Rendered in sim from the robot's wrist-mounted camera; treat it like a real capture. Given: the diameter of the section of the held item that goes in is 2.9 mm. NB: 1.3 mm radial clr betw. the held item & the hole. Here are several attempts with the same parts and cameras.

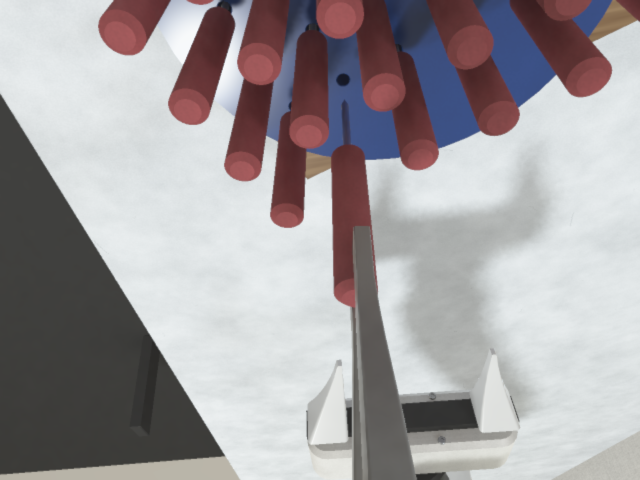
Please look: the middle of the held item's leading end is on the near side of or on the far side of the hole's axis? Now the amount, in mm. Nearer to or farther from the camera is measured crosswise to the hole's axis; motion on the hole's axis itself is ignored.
1.1 mm to the near side
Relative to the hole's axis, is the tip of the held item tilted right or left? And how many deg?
0 degrees
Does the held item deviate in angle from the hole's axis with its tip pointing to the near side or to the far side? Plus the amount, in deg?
0 degrees

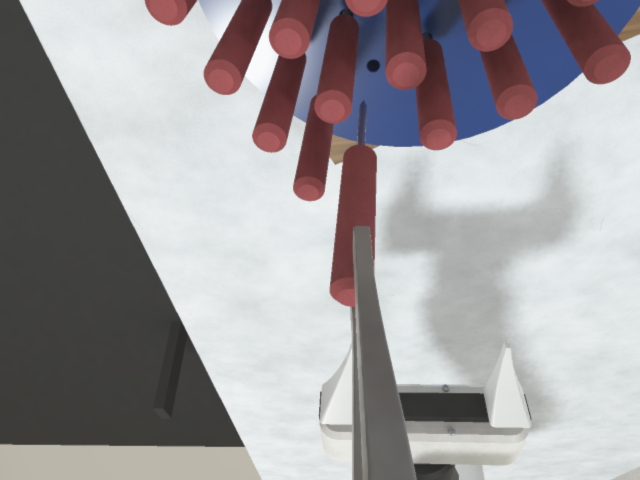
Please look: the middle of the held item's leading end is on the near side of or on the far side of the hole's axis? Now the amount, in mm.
0.2 mm to the near side
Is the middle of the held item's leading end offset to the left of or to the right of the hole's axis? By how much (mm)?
3.2 mm left
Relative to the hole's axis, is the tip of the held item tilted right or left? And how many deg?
0 degrees
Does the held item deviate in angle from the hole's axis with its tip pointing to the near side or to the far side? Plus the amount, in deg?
0 degrees

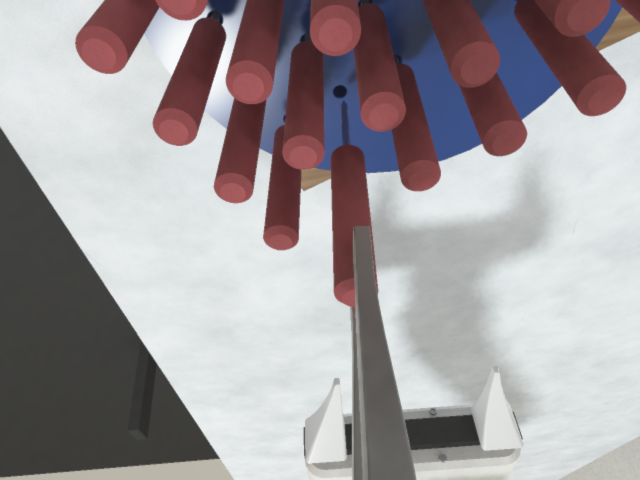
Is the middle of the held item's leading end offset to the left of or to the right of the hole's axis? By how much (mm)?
1.2 mm right
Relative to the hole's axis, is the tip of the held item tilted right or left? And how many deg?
0 degrees
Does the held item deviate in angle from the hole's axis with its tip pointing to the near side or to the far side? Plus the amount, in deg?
0 degrees

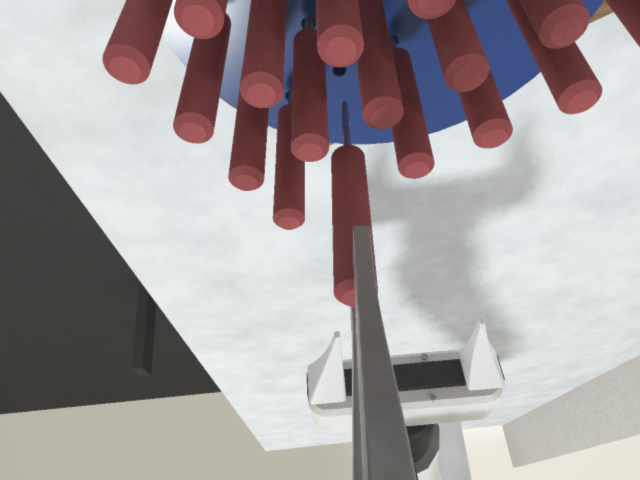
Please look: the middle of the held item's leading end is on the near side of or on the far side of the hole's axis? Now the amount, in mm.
0.9 mm to the near side
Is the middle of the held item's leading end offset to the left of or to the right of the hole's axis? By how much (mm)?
1.1 mm right
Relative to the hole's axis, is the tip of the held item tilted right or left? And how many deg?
1 degree right
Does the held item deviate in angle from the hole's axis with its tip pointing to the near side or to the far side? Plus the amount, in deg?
7 degrees to the far side

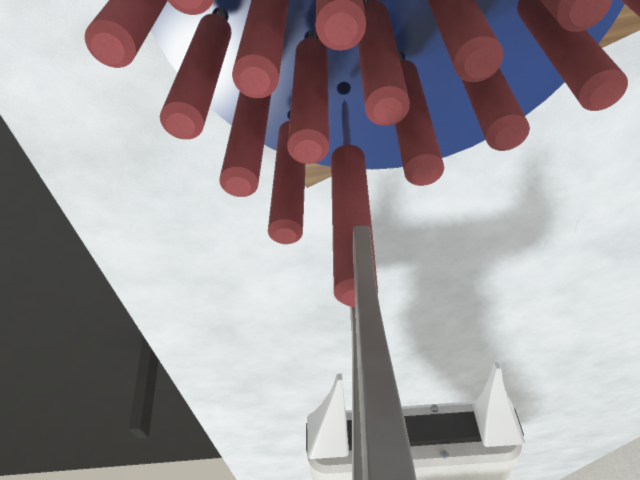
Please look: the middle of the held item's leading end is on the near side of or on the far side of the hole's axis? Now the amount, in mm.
0.0 mm
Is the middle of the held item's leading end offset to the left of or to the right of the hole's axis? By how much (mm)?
0.0 mm
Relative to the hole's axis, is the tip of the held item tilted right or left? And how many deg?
0 degrees
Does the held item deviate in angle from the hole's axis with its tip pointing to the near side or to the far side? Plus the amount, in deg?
0 degrees

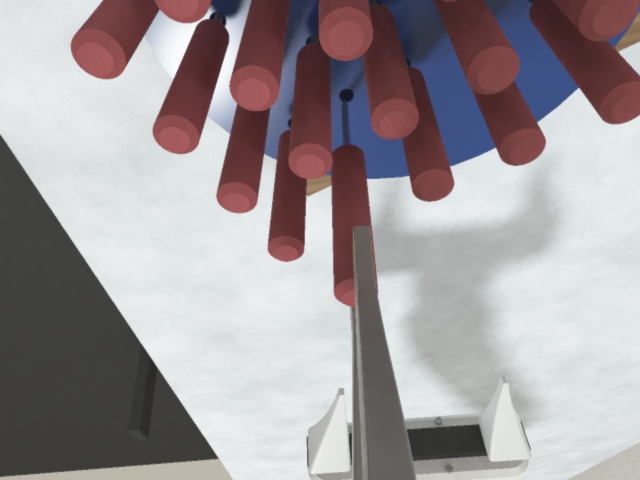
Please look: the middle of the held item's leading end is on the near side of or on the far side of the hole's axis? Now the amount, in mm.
1.7 mm to the far side
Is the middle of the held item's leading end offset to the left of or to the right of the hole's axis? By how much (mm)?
1.1 mm left
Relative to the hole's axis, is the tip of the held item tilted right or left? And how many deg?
0 degrees
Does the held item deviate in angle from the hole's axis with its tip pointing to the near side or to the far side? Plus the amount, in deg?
0 degrees

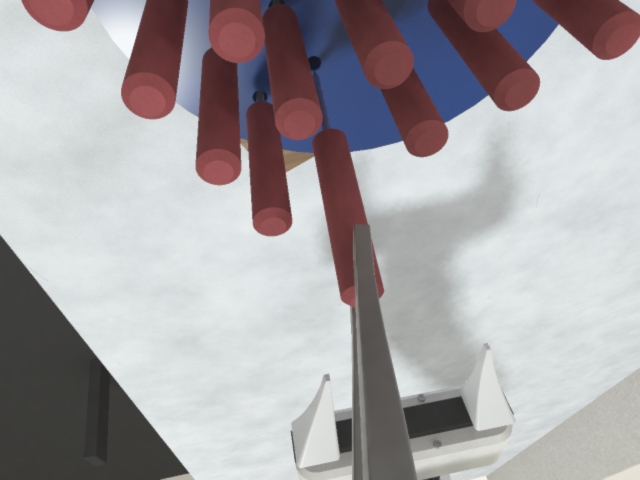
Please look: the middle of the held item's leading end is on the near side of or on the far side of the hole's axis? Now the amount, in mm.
1.8 mm to the far side
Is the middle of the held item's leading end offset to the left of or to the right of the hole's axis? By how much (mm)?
0.5 mm left
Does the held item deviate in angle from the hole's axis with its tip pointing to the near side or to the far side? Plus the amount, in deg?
8 degrees to the near side

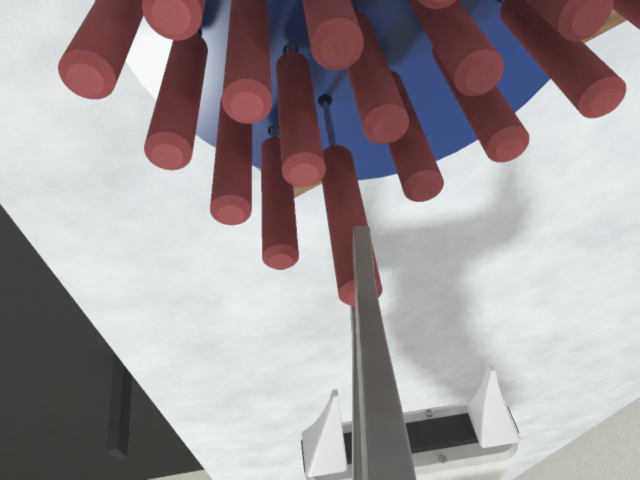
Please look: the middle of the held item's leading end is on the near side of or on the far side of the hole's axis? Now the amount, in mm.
0.3 mm to the near side
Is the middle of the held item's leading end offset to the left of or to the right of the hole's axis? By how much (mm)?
0.2 mm left
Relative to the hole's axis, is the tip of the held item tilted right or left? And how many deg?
0 degrees
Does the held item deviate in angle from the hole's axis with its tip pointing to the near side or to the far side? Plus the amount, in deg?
0 degrees
